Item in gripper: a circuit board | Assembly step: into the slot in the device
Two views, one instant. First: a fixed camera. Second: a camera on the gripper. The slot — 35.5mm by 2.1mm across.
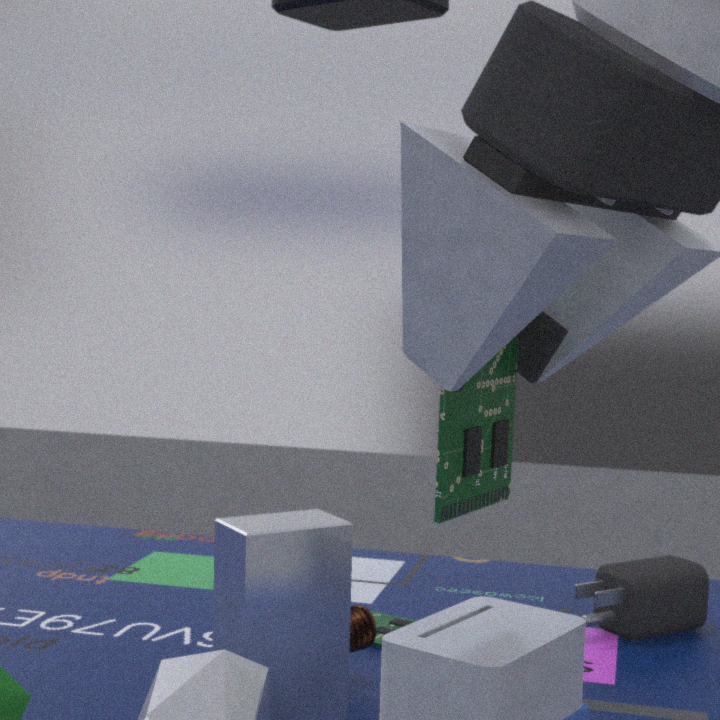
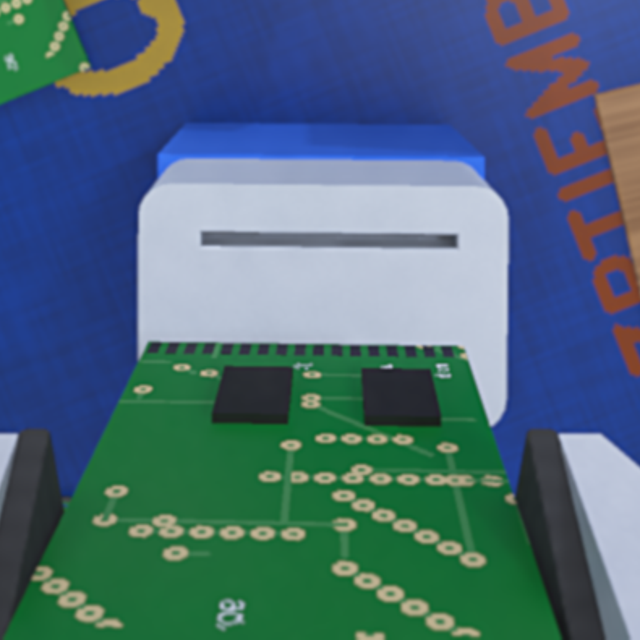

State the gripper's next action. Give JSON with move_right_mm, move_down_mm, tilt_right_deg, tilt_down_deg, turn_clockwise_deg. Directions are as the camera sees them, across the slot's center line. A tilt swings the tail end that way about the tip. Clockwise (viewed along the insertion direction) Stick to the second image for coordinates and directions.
{"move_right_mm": 3.3, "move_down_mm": -5.3, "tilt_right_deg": 2, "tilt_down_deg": -2, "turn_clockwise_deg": 0}
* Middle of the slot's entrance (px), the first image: (457,620)
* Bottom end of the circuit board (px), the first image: (473,510)
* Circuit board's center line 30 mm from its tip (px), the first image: (479,393)
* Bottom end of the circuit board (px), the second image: (305,349)
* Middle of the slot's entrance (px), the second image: (329,240)
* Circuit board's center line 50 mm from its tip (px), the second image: (284,612)
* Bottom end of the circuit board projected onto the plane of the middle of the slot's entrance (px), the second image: (305,278)
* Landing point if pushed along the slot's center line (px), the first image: (469,627)
